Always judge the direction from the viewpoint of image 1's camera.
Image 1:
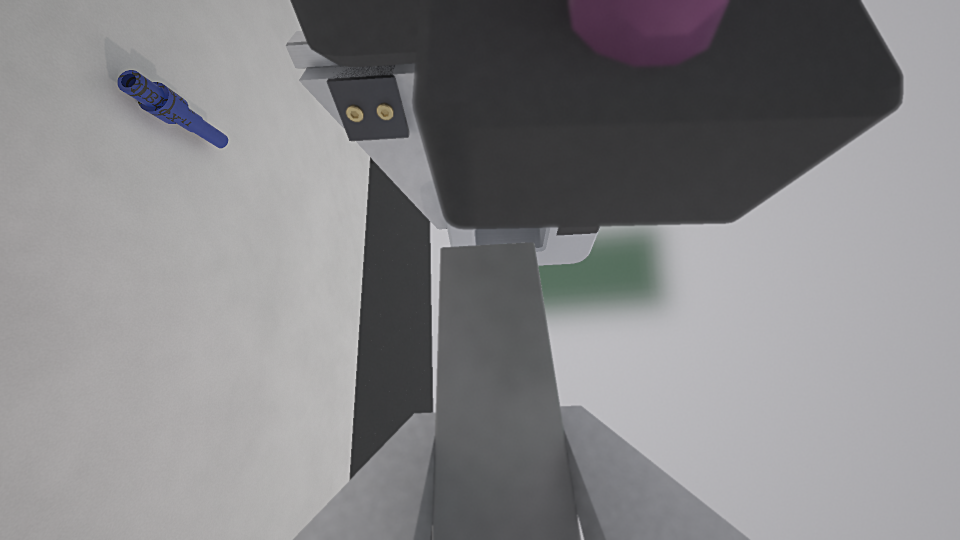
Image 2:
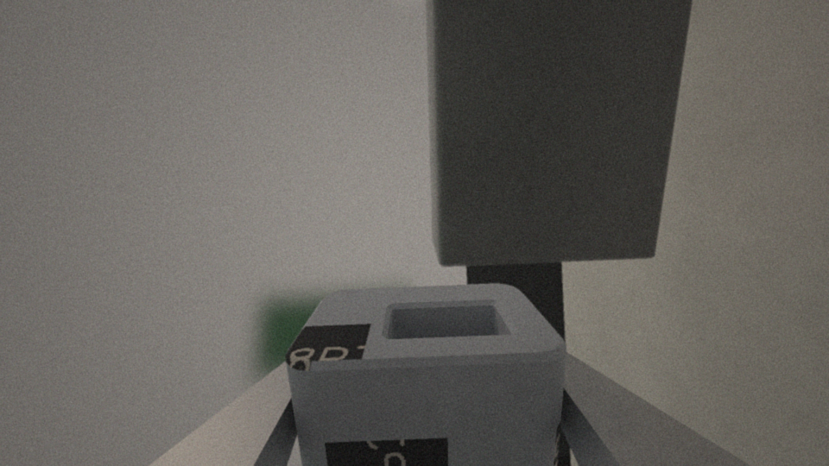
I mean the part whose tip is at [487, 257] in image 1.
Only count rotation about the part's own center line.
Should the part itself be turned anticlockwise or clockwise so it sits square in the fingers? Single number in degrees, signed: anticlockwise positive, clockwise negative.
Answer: 0
